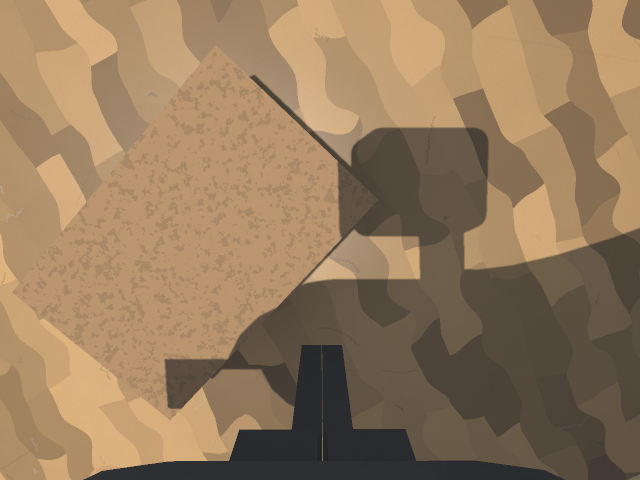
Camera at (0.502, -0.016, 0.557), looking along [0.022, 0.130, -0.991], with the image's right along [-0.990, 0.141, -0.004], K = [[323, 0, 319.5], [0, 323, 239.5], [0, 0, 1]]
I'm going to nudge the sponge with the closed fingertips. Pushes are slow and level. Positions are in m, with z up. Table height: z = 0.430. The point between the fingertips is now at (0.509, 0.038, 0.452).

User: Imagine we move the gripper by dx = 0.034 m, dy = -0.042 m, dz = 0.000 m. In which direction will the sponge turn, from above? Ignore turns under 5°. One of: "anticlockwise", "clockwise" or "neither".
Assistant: neither
